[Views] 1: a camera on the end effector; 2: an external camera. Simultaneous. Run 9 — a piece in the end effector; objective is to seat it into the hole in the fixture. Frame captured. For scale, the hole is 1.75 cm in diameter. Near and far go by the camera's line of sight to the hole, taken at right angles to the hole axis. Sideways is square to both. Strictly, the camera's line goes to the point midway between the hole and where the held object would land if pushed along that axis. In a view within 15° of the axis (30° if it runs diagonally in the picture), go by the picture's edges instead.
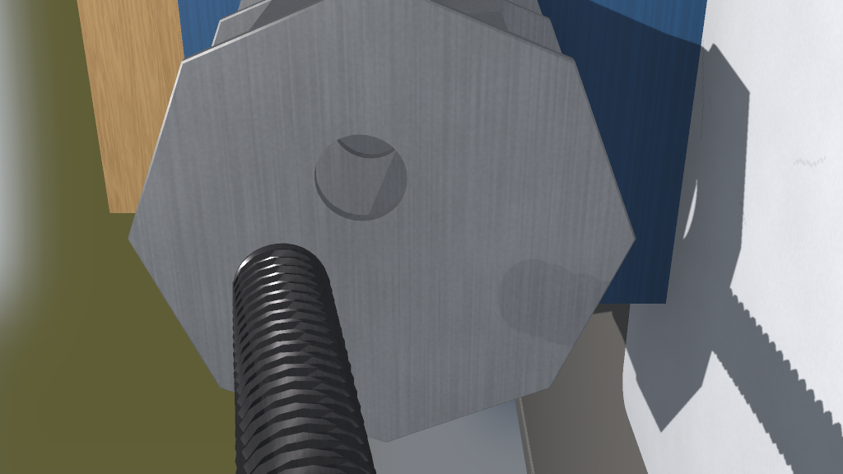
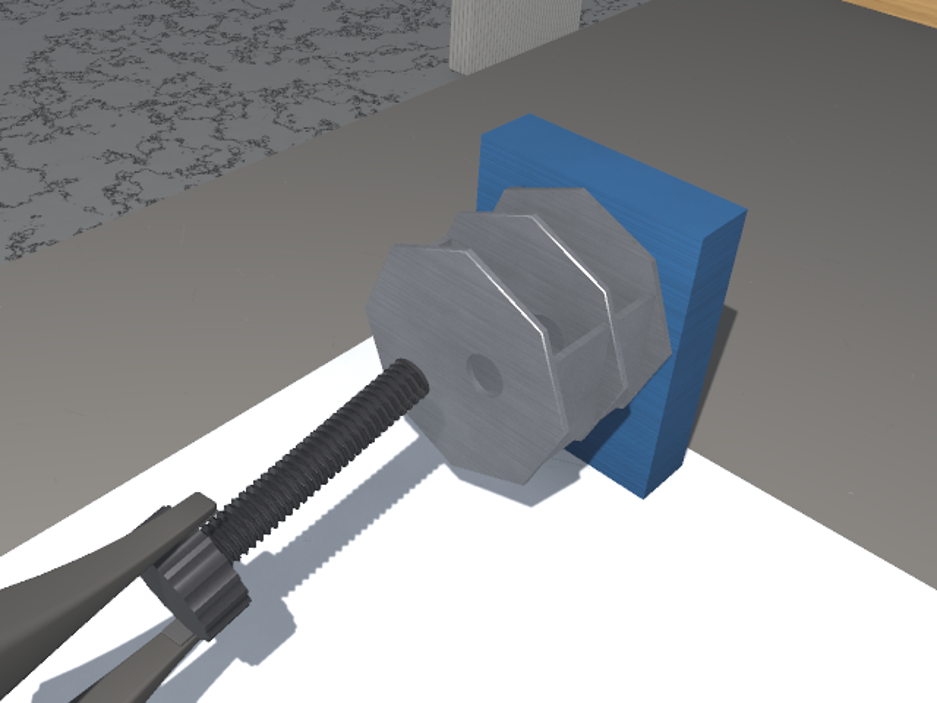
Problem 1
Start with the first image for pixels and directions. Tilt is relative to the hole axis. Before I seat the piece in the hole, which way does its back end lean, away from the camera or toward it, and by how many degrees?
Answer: Toward the camera, by 4 degrees.
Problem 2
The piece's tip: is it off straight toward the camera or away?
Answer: Away, by 4°.
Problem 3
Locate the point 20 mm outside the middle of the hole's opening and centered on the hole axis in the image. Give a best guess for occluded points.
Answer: x=353, y=223
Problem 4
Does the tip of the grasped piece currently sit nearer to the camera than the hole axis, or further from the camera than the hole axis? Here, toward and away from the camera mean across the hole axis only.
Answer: further
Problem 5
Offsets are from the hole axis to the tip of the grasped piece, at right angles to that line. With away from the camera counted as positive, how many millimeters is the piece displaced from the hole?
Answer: 9.9 mm
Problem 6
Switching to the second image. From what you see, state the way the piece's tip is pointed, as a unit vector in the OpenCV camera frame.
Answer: [0.66, -0.58, 0.48]
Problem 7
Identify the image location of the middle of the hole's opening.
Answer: x=484, y=376
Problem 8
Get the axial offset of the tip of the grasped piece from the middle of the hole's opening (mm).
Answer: 28.2 mm
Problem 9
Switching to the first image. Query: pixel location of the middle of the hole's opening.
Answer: x=360, y=178
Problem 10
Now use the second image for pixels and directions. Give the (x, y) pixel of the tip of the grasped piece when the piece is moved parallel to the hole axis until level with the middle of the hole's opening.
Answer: x=471, y=340
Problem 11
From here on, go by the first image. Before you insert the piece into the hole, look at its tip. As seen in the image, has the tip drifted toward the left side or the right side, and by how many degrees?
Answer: The left side, 11 degrees
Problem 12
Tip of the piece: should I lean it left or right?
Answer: Right.
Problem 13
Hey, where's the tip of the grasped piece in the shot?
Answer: x=280, y=284
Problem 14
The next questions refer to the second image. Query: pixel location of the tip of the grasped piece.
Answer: x=413, y=376
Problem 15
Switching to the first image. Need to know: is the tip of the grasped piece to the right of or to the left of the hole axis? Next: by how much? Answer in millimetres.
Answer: left, 9.5 mm
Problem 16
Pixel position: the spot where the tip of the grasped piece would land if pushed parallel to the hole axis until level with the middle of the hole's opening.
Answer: x=301, y=214
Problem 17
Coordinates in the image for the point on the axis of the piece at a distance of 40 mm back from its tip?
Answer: x=300, y=429
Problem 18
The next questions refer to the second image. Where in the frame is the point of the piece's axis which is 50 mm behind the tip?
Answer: x=302, y=471
